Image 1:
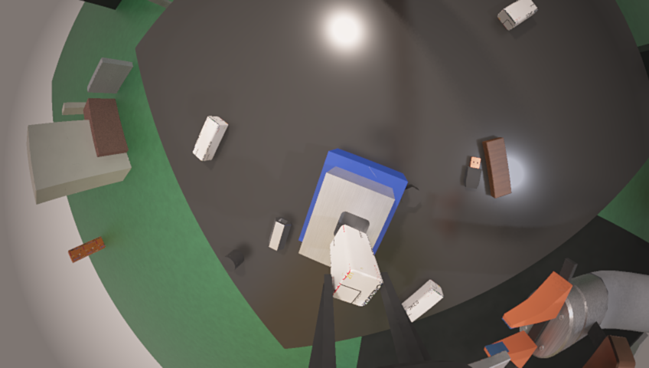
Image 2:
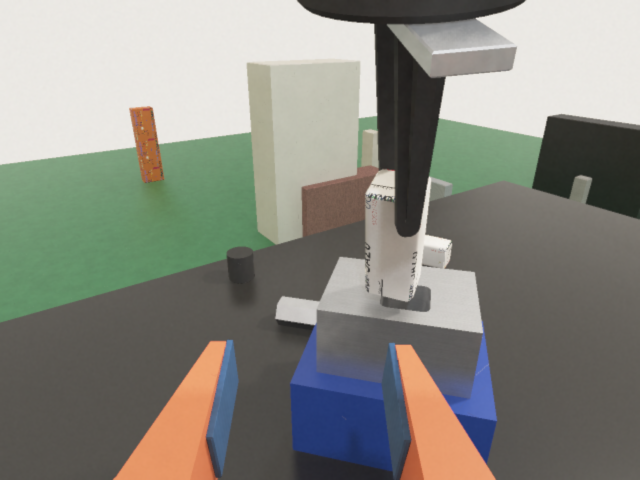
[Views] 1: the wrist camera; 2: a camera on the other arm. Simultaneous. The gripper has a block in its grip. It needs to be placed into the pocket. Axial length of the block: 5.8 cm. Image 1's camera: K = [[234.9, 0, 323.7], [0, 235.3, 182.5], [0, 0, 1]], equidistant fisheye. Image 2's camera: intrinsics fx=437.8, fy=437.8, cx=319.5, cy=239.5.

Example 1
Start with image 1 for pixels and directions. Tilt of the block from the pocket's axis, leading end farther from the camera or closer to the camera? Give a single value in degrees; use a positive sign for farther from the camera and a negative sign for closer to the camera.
-1

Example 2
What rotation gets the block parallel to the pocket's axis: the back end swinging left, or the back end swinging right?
Left

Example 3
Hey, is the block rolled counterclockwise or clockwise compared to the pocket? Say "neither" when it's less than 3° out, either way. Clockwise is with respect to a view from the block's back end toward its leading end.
Clockwise

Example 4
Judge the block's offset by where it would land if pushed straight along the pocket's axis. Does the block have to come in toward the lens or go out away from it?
in

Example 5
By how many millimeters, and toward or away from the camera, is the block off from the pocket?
7.3 mm away from the camera.

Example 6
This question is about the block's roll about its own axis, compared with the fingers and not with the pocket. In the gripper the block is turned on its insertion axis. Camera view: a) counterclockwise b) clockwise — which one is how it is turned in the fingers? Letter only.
b

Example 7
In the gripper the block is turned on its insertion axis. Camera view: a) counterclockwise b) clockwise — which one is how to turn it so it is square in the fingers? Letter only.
a
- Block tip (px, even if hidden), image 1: (348, 241)
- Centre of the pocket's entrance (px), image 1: (351, 228)
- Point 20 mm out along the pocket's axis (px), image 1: (348, 238)
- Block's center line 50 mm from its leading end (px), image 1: (356, 281)
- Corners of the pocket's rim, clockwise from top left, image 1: (342, 209), (371, 221), (359, 246), (332, 235)
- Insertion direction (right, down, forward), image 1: [0.23, -0.19, 0.95]
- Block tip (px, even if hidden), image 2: (393, 281)
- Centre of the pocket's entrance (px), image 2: (405, 296)
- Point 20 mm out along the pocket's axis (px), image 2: (409, 262)
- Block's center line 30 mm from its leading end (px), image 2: (395, 236)
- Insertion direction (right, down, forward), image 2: [0.00, 0.90, 0.43]
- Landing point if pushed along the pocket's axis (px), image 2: (391, 296)
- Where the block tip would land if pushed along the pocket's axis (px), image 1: (350, 236)

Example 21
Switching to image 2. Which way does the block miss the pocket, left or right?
left
